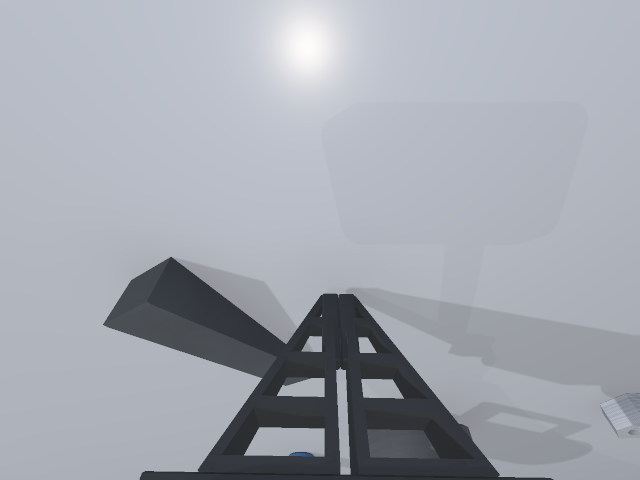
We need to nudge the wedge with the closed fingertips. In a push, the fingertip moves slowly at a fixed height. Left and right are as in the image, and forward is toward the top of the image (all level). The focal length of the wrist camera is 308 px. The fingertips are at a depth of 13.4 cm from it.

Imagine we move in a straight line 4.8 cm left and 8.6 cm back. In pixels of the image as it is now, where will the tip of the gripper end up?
(254, 387)

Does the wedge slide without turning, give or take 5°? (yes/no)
no
